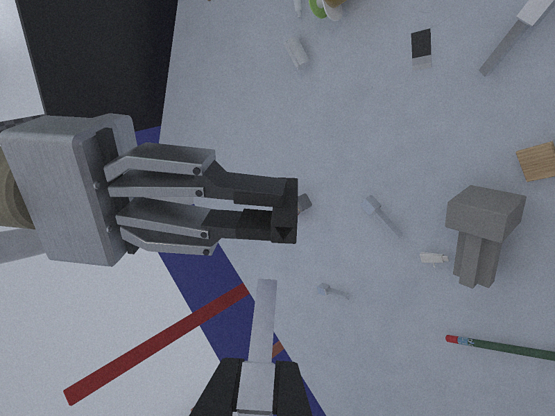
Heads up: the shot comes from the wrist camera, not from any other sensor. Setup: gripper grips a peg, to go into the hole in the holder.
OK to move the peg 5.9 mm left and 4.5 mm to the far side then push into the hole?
No. That move goes the wrong way. Swing the peg's back end 14° to the near side, pivoting on its tip. Move the peg 5.9 mm right and 4.5 mm to the far side. Then slide it straight in.
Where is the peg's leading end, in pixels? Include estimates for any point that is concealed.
(267, 282)
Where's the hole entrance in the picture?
(283, 231)
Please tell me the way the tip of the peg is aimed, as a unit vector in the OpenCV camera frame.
[0.06, -0.70, 0.71]
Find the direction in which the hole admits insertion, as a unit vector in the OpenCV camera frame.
[0.06, -0.50, 0.86]
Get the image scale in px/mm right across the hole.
1.7
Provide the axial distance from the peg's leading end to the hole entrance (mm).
49.3 mm
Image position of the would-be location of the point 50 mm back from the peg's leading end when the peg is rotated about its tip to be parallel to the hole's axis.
(255, 383)
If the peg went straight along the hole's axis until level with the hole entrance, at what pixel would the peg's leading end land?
(274, 224)
